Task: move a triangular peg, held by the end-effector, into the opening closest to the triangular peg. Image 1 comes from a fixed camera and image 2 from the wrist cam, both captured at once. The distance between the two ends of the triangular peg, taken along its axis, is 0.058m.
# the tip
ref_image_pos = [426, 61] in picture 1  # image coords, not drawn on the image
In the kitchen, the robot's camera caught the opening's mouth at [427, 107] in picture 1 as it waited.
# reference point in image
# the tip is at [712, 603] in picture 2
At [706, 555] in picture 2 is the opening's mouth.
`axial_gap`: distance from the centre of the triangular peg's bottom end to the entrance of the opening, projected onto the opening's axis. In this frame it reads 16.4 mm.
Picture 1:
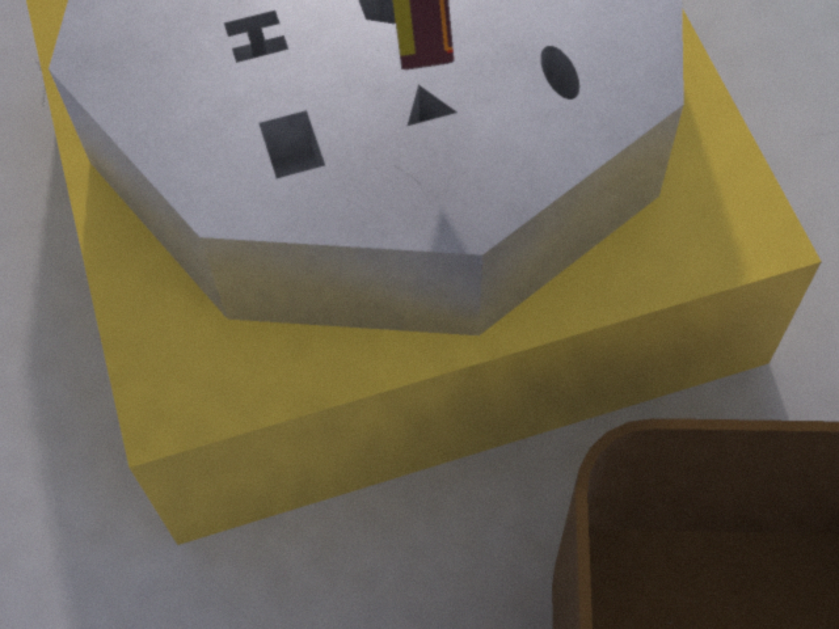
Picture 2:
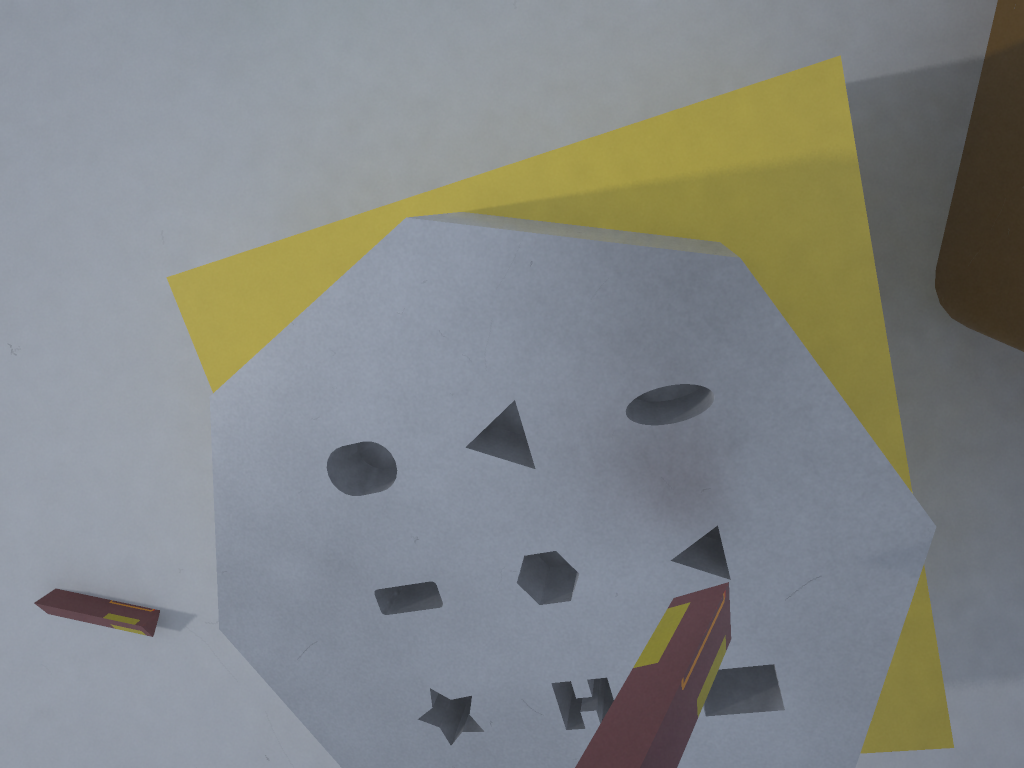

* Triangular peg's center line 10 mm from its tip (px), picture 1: [421, 20]
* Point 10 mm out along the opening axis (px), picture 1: [427, 80]
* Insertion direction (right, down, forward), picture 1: [0.02, 0.47, 0.88]
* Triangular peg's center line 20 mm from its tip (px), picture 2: [675, 678]
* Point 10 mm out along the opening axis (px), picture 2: [710, 583]
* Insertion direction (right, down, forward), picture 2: [0.21, -0.28, 0.94]
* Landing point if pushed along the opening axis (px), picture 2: [705, 555]
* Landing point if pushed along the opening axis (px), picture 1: [427, 107]
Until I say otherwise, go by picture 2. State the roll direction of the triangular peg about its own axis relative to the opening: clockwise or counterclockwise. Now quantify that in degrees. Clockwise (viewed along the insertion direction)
9.6° clockwise
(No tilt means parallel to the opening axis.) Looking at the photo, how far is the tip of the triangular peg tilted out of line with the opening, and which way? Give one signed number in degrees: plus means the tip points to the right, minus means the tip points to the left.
20.4°
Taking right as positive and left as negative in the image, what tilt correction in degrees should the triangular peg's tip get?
-20.4°
